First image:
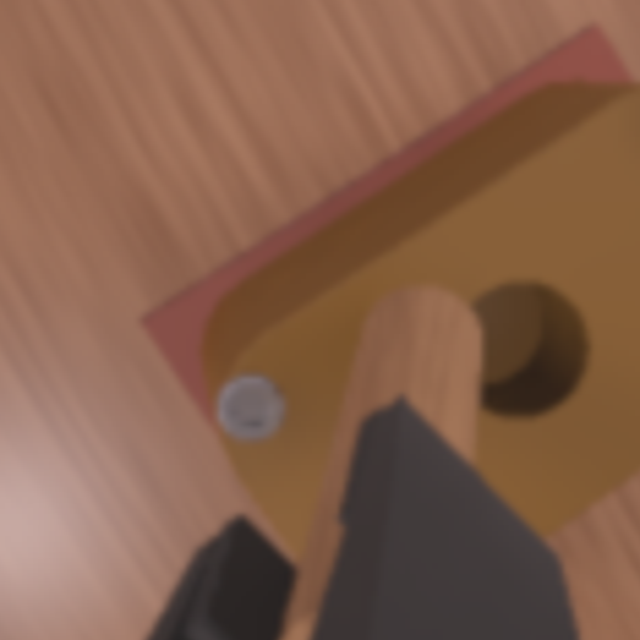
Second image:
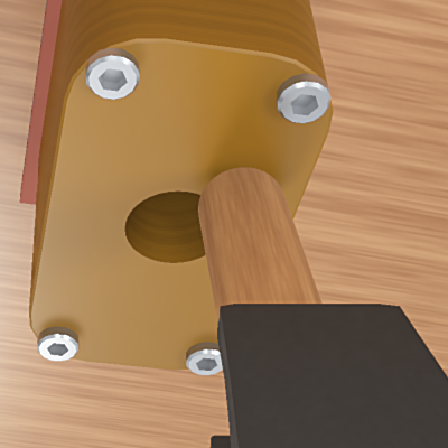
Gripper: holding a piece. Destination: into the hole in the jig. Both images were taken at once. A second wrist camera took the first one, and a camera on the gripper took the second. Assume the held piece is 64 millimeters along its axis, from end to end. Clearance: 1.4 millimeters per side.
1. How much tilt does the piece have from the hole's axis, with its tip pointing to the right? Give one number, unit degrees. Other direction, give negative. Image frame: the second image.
-3
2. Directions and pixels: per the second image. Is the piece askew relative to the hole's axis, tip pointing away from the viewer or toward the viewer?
Away
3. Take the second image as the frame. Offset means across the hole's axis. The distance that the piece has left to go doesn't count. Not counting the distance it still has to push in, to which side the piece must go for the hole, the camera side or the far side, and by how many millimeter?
To the far side, 5.5 mm.
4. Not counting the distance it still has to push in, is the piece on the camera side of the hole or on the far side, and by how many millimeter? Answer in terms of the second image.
On the camera side, 5.5 mm.
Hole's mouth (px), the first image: (521, 350)
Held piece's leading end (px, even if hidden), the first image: (423, 337)
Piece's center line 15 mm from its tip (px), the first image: (412, 395)
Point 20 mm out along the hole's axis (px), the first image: (573, 386)
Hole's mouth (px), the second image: (175, 228)
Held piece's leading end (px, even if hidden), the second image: (240, 203)
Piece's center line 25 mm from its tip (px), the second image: (263, 290)
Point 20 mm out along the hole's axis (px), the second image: (181, 333)
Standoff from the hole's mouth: 1.7 mm
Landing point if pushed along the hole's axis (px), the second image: (239, 195)
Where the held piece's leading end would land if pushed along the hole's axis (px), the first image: (420, 334)
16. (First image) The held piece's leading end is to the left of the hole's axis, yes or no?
Yes
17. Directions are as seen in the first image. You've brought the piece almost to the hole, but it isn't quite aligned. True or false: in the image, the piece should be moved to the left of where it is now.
False
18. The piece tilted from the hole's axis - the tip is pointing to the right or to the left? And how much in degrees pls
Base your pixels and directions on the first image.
Right, 14°
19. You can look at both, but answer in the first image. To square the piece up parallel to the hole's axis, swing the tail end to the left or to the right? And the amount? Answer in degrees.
Right, 14°
